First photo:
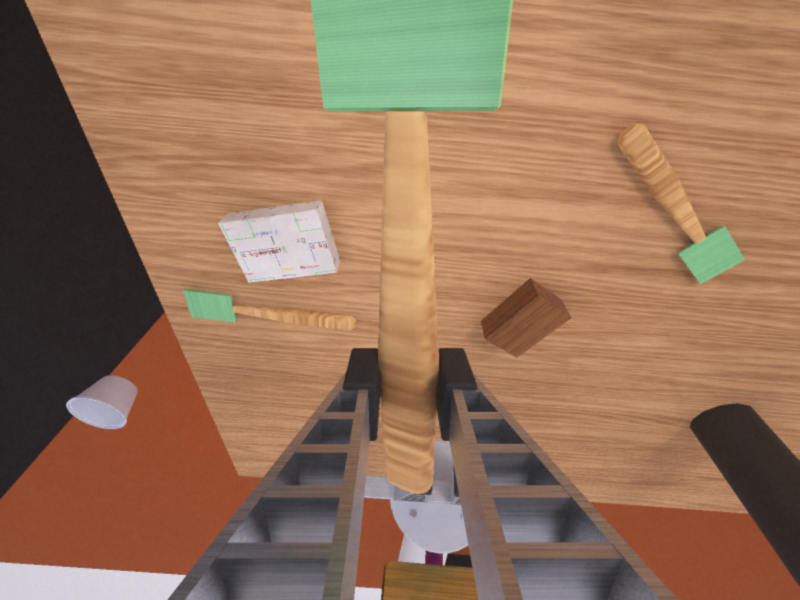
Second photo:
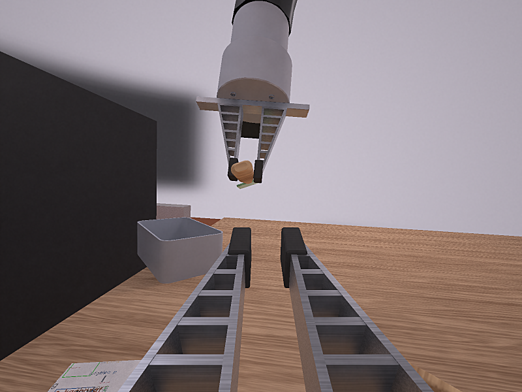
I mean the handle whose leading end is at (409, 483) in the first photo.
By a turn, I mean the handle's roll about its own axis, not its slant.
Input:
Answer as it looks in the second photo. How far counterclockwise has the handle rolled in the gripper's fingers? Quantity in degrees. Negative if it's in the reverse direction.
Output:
+23
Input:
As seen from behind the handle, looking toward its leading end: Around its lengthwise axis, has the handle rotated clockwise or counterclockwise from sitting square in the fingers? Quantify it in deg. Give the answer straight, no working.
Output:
23° clockwise
